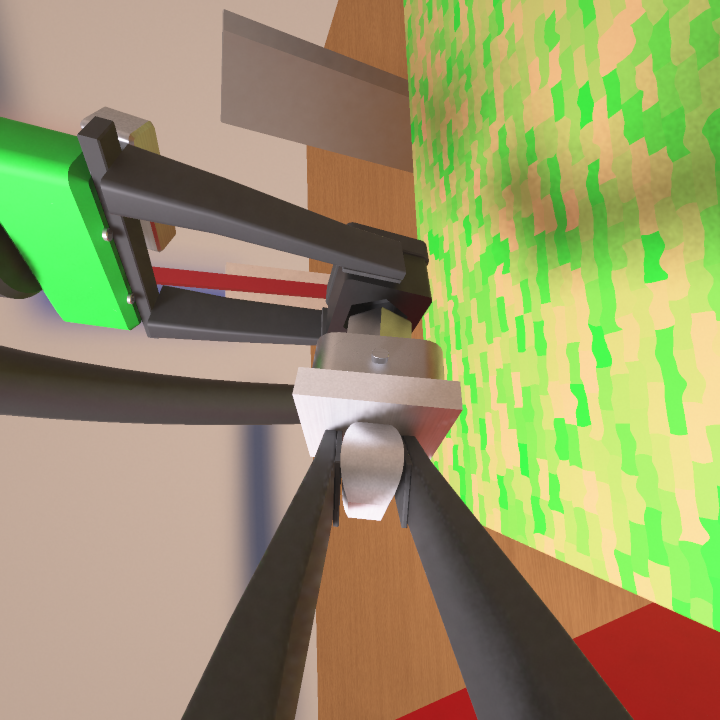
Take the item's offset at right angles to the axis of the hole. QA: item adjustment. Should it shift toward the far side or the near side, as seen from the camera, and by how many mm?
Far side, 5.6 mm
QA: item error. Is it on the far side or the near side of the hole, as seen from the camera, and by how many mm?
Near side, 5.6 mm
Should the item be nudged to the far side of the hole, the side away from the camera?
Yes
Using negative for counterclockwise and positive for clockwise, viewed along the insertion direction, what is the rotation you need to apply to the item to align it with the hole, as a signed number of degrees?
+15°
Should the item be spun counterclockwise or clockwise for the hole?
Clockwise
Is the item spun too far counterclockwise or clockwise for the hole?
Counterclockwise
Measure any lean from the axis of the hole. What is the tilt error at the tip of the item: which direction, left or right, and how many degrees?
Right, 5°
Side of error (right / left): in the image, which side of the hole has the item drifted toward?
Right
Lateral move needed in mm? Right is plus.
-1.9 mm
